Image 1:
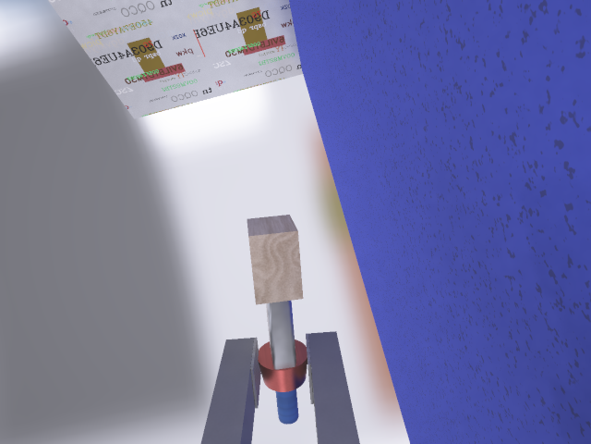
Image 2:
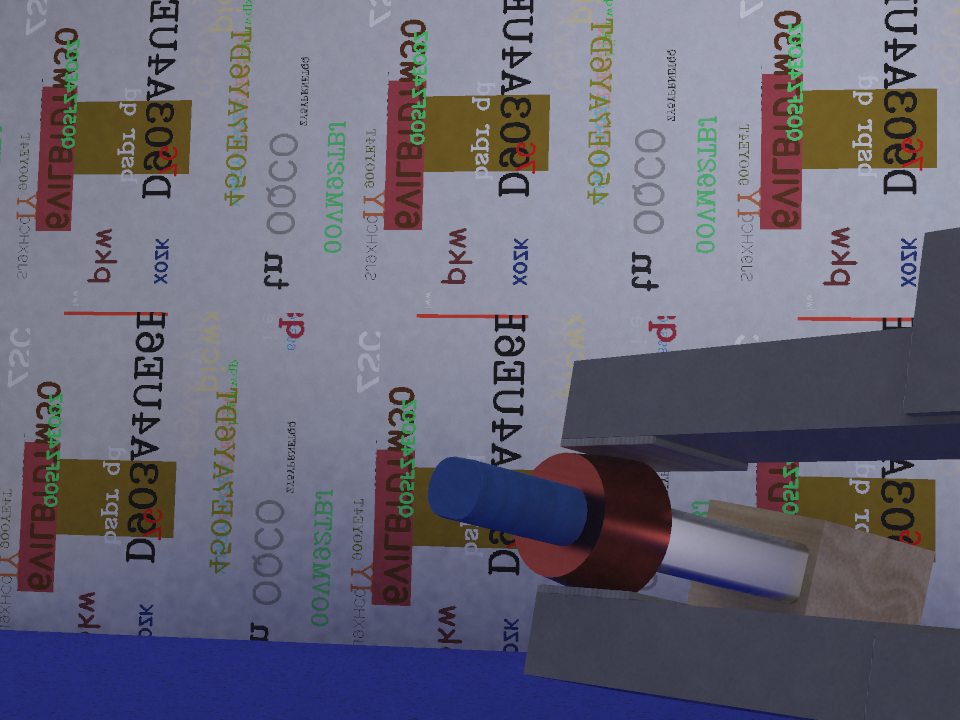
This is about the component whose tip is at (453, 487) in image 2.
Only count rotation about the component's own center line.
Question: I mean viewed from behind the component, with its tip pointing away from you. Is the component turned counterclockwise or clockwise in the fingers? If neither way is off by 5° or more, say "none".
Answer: counterclockwise
